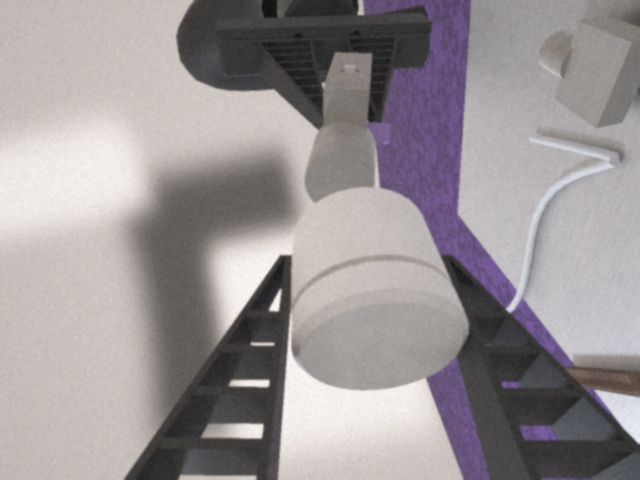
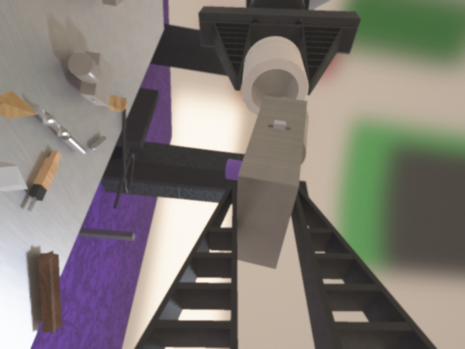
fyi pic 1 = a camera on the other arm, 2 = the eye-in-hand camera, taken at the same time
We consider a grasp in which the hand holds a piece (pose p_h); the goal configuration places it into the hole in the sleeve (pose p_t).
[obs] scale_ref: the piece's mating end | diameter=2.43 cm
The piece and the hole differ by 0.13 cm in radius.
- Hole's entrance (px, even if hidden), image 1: (358, 242)
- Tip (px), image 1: (338, 185)
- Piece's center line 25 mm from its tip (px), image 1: (344, 149)
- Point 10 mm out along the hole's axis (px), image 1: (354, 220)
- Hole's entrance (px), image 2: (274, 92)
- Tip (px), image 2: (283, 118)
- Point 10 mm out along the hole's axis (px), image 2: (275, 101)
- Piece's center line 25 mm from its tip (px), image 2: (276, 150)
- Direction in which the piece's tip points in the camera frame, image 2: [0.25, -0.70, 0.67]
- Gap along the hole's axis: 28 mm
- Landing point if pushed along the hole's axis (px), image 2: (280, 90)
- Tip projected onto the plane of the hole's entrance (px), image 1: (347, 240)
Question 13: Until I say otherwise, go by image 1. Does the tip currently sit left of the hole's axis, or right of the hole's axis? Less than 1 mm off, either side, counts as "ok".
Left
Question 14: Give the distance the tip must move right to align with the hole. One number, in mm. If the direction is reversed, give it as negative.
3
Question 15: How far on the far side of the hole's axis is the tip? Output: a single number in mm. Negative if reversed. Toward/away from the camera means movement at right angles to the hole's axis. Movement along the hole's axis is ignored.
-2
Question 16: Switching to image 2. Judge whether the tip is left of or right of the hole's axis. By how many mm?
3 mm right
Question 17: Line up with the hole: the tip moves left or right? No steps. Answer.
Left
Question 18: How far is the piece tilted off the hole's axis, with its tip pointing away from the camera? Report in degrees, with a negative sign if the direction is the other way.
3
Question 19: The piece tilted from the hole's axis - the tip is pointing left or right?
Right
